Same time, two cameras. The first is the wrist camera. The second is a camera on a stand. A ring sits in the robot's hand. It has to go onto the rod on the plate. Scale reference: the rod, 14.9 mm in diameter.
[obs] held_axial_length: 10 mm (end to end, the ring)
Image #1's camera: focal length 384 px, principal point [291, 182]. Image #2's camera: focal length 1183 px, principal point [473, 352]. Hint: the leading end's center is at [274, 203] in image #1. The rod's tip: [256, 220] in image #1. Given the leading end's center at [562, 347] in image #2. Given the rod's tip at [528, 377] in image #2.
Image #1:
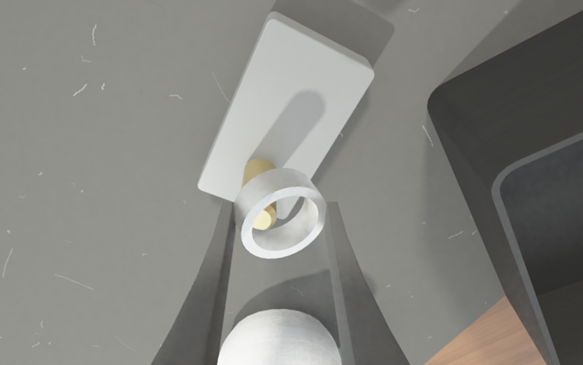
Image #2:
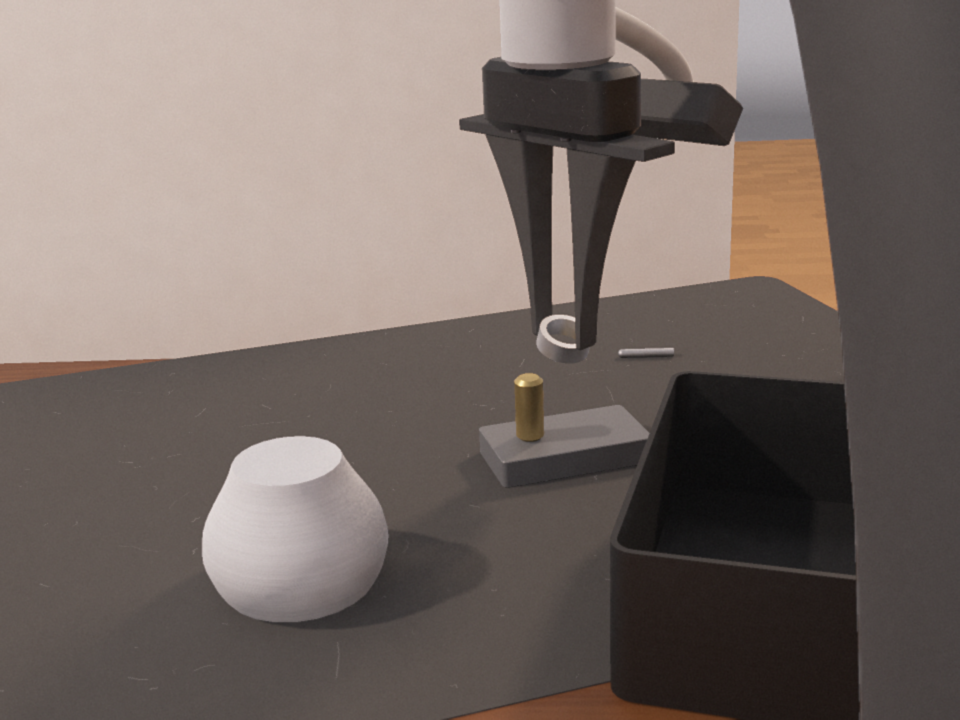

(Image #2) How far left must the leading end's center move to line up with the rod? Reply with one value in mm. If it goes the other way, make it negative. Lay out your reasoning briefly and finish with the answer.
Leading end at [562, 347], rod at [528, 377]
Gap along the axis ≈ 13.5 mm
Pushed straight on, it lands at [562, 371]
Its miss has a component of 34.4 px right
Scale that way ≈ 1.92 px/mm
Offset = 34.4 / 1.92 = 17.9 mm
Answer: 17.9

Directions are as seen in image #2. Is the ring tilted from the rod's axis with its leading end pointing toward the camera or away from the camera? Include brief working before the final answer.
Leading end at [562, 347]
10 mm back along its center line: [566, 331]
If it were straight, that would be at [562, 328]
The difference has a component of 1.9 px toward the camera
At about 0.68 px/mm, that's 1.9 / 0.68 = 2.8 mm
Its tail end leans asin(2.8 / 10) = 16° that way, so its leading end points away from the camera
Answer: away

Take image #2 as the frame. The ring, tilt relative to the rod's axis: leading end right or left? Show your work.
Leading end at [562, 347]
10 mm back along its center line: [566, 331]
If it were straight, that would be at [562, 328]
The difference has a component of 4.3 px right
At about 1.95 px/mm, that's 4.3 / 1.95 = 2.2 mm
Its tail end leans asin(2.2 / 10) = 13° that way, so its leading end points left
Answer: left

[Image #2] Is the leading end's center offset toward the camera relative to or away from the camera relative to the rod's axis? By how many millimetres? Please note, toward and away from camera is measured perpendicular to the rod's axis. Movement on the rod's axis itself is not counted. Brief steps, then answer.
Image #2: leading end at [562, 347], rod at [528, 377]
Image #1: leading end at [274, 203], rod at [256, 220]
Let g be the gap along the axis, d the offset away from image #2's camera, and s the offset to the right in image #2
s ≈ 17.9 mm
In image #2 it looks 15.3 mm out along the axis: 0.92 g + 0.39 d - 0.01 s = 15.3
In image #1 it looks 5.2 mm across the axis (right is positive): -0.78 d + 0.62 s = 5.2
Solving: g = 13.6 mm, d = 7.6 mm
Answer: away, 7.6 mm
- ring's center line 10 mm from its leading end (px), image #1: [285, 223]
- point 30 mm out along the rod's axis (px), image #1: [252, 282]
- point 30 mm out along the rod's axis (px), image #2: [526, 323]
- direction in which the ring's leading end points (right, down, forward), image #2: [-0.16, 0.78, 0.61]
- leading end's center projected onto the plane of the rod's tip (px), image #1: [274, 180]

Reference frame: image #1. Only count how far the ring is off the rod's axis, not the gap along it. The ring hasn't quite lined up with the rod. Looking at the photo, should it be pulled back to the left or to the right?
It should be pulled back to the left.

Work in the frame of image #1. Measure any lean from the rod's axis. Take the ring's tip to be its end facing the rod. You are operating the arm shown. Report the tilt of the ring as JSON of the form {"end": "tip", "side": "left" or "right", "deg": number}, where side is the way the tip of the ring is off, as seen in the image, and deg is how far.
{"end": "tip", "side": "left", "deg": 20}
